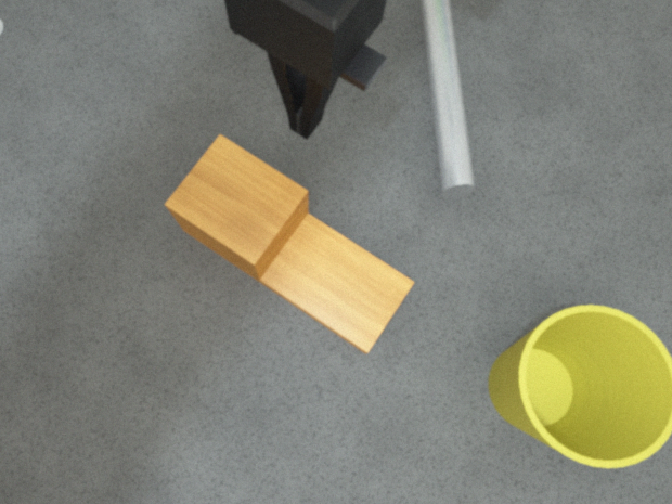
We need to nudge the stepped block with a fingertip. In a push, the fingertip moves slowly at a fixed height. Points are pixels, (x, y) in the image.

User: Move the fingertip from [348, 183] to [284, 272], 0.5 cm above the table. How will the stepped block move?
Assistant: It slides, and turns clockwise by about 35° (seen from above).
